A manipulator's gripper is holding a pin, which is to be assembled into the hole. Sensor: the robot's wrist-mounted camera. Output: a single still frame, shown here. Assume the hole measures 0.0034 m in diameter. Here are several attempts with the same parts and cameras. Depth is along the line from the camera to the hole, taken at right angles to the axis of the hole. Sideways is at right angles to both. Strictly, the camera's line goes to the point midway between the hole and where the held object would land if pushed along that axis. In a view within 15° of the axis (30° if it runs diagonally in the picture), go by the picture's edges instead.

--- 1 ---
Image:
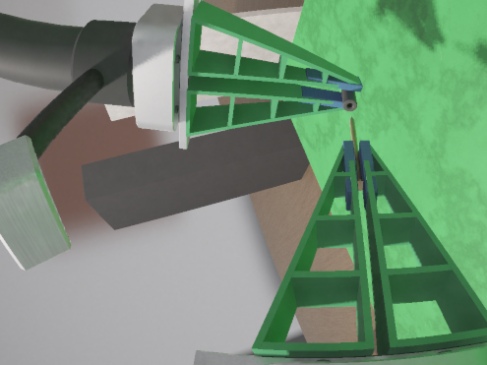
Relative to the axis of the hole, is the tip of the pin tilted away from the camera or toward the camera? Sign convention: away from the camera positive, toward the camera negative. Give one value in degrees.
0

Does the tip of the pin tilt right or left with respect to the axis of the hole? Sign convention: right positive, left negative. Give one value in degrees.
0

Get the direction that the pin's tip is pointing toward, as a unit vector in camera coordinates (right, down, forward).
[0.00, -0.64, 0.77]

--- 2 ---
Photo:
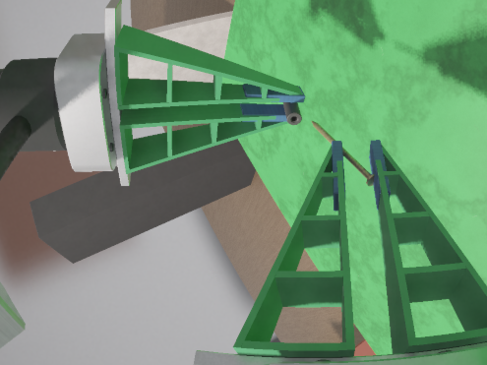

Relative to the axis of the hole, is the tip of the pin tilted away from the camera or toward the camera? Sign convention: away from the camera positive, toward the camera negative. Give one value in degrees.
-5

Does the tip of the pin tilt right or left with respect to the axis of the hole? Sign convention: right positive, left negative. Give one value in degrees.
-20

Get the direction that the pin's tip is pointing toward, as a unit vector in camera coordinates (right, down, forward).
[-0.54, -0.55, 0.64]

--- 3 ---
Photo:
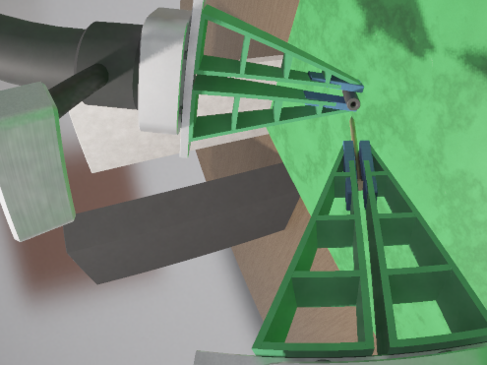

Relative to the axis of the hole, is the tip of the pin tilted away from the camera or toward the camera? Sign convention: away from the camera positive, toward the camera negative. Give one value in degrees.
-6

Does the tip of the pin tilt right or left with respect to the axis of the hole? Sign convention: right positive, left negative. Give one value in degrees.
7

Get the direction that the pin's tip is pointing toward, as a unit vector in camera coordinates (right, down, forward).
[0.00, -0.64, 0.77]

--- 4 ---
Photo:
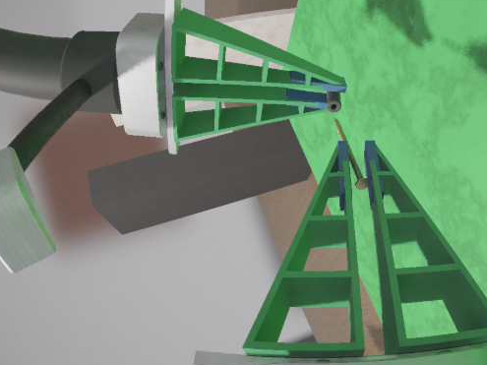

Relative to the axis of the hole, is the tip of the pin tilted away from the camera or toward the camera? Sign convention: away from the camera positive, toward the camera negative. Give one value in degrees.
0

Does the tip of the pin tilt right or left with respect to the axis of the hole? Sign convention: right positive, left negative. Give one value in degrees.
-12

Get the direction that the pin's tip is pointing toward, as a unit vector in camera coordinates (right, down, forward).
[-0.20, -0.61, 0.76]

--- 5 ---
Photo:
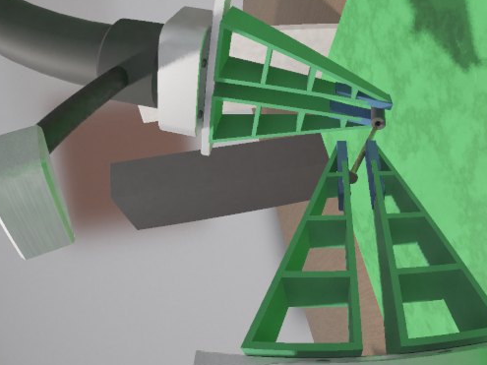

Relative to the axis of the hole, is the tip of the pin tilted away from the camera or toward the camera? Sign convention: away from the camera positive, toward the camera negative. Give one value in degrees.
8

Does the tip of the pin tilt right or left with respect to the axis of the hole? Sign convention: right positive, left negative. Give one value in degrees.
13

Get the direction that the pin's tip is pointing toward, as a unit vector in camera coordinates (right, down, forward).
[0.34, -0.48, 0.81]

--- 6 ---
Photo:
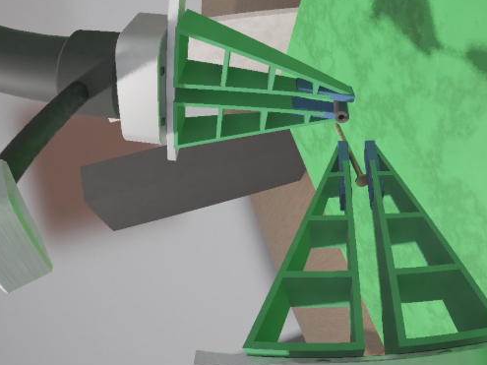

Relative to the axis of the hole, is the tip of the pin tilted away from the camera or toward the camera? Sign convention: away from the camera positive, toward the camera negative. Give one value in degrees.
5

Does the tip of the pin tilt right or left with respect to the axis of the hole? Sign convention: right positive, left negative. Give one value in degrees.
-12

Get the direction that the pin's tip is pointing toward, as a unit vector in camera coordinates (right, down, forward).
[-0.19, -0.54, 0.82]

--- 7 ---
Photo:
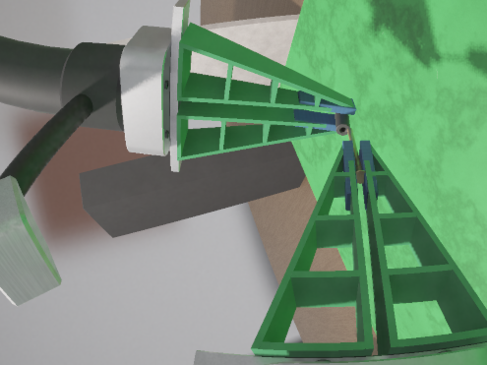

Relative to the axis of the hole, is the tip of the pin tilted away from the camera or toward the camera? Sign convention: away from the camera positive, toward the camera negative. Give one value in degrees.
11

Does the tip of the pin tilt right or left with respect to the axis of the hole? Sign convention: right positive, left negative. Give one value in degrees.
-3

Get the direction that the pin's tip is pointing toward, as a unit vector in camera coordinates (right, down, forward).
[-0.03, -0.46, 0.89]
